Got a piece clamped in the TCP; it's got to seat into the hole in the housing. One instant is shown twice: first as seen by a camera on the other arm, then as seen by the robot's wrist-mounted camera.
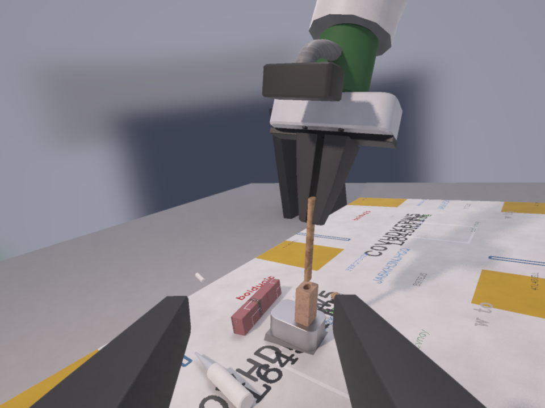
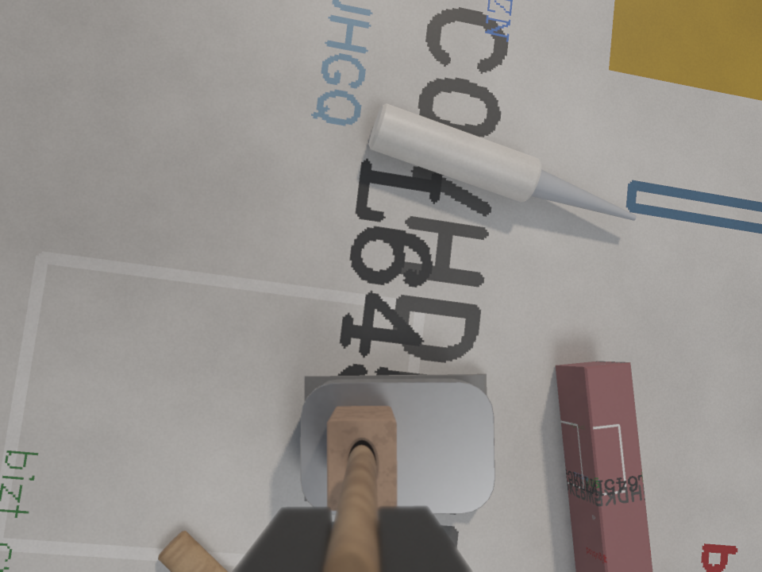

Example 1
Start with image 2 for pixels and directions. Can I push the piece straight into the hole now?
Yes. It's lined up and straight, so push it straight in.
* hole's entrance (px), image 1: (307, 286)
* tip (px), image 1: (307, 279)
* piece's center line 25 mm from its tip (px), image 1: (308, 257)
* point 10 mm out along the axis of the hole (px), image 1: (307, 277)
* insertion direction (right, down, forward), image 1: [-0.01, 0.95, 0.32]
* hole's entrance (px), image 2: (362, 464)
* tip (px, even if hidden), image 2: (361, 470)
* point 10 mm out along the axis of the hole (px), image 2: (361, 472)
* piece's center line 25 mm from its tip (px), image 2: (359, 491)
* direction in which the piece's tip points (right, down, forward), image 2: [-0.01, 0.09, 1.00]
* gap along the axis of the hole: 8 mm
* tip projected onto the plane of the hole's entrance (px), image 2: (362, 464)
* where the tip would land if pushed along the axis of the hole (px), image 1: (307, 286)
